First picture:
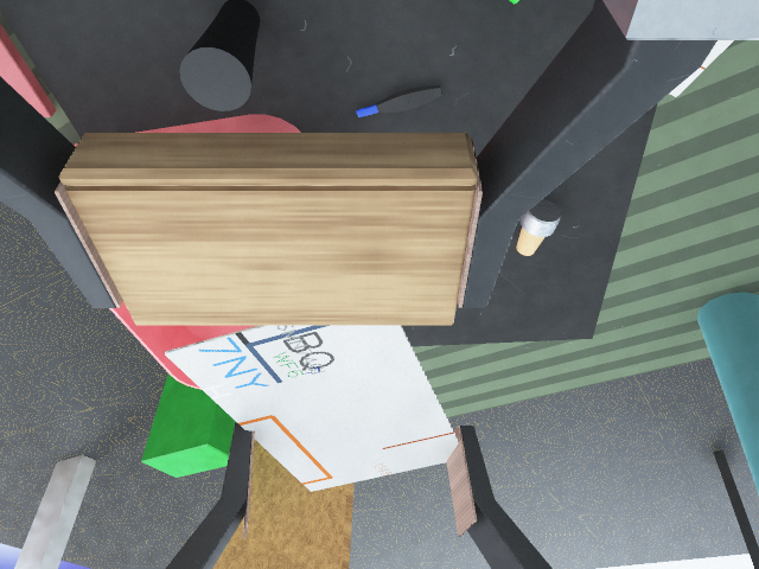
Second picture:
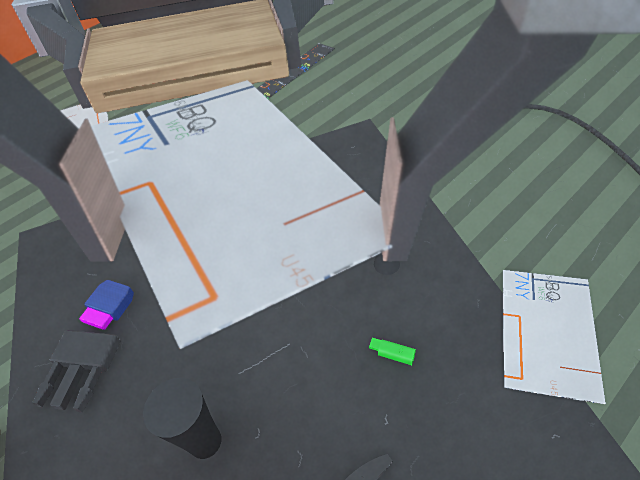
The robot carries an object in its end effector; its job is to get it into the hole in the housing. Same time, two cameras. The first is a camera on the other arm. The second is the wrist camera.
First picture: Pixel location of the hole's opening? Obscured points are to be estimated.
(297, 303)
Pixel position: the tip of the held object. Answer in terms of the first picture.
(269, 323)
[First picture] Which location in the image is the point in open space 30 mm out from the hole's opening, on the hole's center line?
(309, 380)
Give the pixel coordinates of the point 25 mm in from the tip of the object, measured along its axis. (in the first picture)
(313, 379)
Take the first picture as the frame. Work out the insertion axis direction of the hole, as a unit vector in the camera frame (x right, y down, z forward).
[0.00, -0.66, -0.75]
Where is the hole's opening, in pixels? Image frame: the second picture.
(189, 79)
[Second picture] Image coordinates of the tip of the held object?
(169, 104)
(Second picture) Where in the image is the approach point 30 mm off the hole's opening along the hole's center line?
(193, 131)
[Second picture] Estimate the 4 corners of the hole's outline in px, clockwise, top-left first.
(106, 92), (268, 62), (268, 66), (108, 96)
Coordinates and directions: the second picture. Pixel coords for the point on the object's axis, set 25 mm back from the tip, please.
(198, 142)
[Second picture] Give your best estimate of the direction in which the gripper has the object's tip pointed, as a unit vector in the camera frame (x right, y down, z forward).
[-0.51, -0.60, 0.61]
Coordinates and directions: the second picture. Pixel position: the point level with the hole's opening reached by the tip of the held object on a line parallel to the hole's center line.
(168, 89)
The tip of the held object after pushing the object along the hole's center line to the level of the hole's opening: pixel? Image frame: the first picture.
(263, 296)
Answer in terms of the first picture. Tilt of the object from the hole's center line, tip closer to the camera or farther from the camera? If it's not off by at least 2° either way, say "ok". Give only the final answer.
Farther
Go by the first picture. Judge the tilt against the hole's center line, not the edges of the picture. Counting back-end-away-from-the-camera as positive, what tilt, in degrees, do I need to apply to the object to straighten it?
5 degrees
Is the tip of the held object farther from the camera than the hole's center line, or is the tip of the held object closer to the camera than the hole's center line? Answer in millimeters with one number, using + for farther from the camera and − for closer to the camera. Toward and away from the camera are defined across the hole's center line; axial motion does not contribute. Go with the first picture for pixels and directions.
4
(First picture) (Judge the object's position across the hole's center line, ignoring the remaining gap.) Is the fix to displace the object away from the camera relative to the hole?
No
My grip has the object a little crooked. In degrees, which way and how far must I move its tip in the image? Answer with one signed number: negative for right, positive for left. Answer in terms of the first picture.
-18°
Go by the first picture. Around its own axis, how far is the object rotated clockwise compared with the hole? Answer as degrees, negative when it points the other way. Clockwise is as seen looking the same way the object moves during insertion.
4
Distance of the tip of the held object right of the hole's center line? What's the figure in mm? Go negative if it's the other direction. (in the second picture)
-7
